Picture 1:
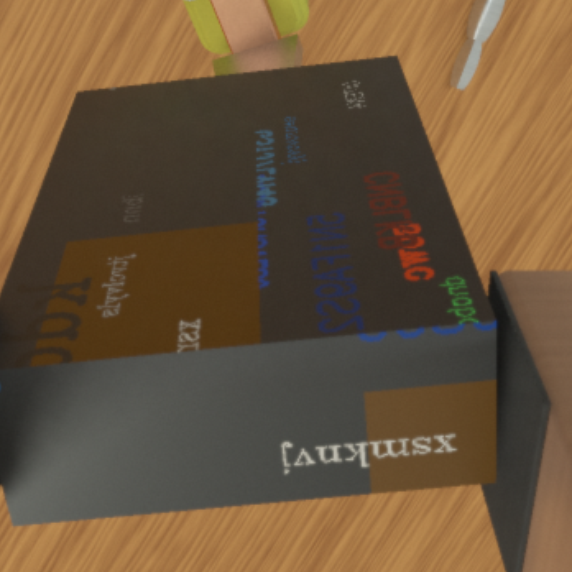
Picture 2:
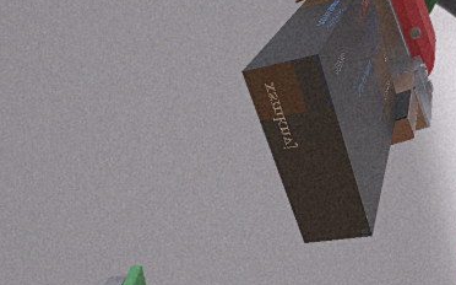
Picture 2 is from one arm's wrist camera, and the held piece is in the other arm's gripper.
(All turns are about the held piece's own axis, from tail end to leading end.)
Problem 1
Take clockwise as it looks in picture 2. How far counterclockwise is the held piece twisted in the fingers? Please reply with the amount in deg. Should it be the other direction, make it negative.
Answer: -7

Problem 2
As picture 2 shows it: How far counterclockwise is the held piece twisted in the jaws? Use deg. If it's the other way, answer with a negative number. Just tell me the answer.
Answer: -7

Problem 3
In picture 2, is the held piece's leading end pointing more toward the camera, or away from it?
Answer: Toward
